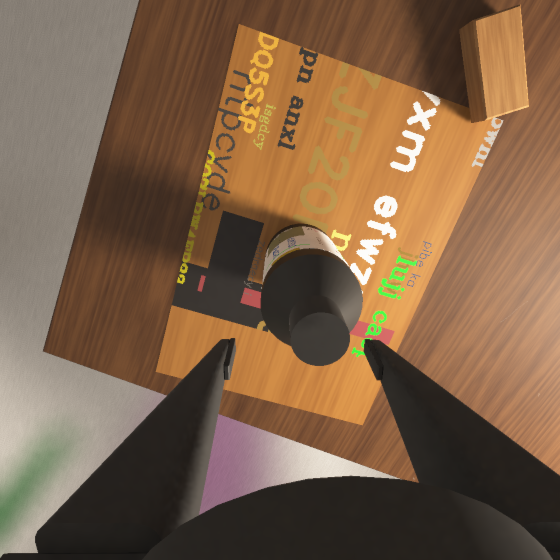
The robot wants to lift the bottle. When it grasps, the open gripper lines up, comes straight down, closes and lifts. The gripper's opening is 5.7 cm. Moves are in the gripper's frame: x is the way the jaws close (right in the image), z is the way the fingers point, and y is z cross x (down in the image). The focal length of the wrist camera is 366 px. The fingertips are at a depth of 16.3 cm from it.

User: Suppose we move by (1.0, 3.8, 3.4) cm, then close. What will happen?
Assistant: The fingers miss it, and close on air.

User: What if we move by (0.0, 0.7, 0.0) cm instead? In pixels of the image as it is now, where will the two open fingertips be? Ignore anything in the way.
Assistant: (236, 358) and (362, 358)

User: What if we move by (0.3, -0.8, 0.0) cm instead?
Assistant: (242, 327) and (372, 328)

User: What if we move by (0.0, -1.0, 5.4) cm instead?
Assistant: (245, 283) and (344, 284)
